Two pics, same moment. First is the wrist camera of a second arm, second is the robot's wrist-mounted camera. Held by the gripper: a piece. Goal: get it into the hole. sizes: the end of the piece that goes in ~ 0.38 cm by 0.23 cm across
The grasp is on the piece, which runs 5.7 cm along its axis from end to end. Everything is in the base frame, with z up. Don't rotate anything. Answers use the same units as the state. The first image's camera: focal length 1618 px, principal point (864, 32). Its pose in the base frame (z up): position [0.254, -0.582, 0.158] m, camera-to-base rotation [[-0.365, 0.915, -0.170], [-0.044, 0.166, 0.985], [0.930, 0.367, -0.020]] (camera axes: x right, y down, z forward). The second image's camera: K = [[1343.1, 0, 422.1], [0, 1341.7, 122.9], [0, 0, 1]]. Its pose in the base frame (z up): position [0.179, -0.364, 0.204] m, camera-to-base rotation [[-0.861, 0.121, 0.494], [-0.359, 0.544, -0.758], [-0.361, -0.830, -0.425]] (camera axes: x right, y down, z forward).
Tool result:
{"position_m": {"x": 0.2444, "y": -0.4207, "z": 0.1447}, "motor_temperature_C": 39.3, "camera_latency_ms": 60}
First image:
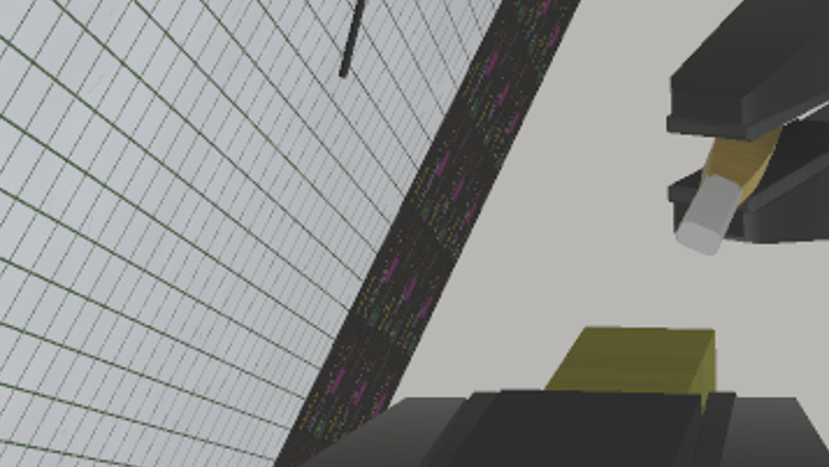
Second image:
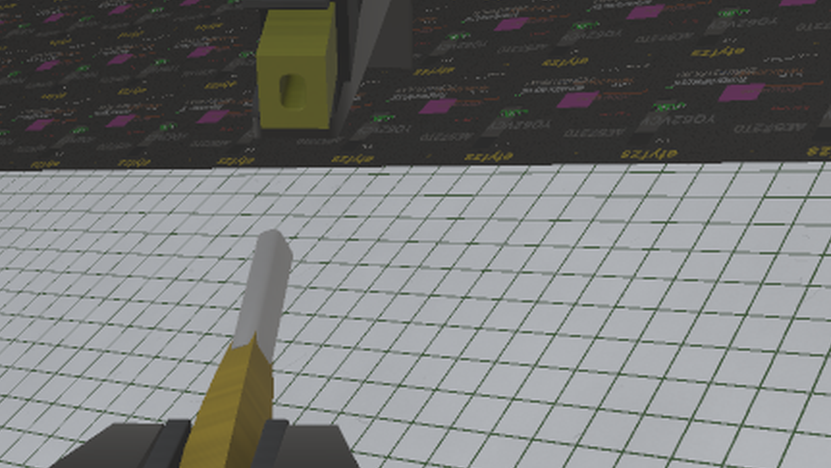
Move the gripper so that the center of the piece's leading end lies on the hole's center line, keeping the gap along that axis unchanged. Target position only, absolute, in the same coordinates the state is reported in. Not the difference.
{"x": 0.2449, "y": -0.4205, "z": 0.1465}
